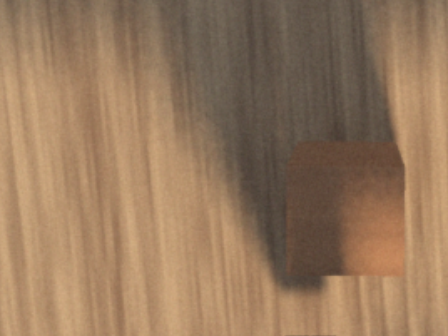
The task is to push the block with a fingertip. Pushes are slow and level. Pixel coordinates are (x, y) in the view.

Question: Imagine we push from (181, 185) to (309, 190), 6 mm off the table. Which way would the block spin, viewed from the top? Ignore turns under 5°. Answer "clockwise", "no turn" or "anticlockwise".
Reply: no turn
